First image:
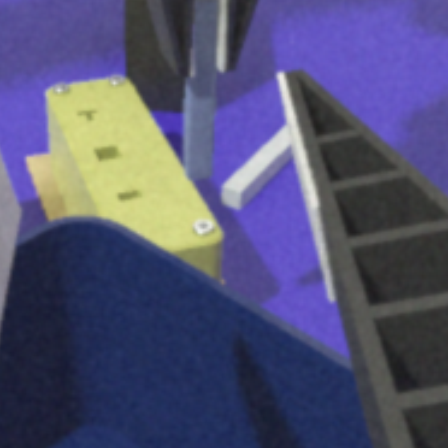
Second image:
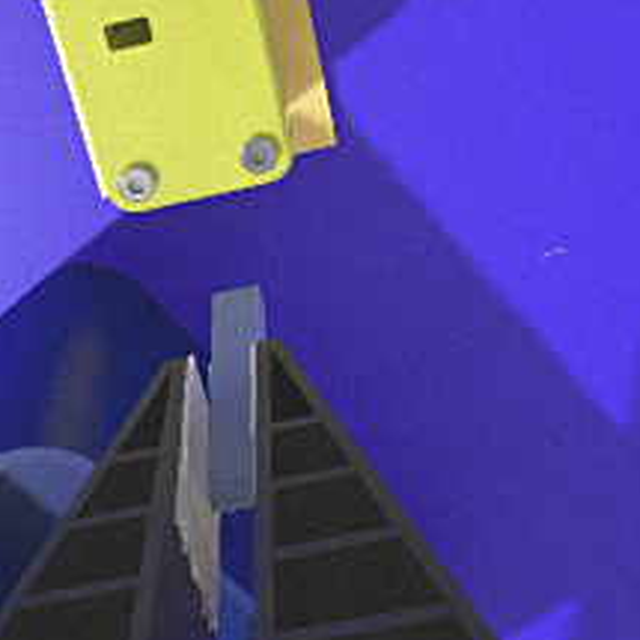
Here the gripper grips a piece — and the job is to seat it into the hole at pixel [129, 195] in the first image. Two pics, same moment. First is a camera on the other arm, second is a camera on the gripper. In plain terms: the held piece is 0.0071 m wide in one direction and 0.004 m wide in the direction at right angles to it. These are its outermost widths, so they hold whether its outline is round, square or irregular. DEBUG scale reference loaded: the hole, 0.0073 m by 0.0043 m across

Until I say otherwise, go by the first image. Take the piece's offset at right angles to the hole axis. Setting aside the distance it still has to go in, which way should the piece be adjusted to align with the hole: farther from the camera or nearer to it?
Farther

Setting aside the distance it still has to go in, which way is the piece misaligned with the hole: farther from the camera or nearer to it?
Nearer

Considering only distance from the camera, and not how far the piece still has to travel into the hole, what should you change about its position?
Move it farther from the camera

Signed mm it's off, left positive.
-19.3 mm
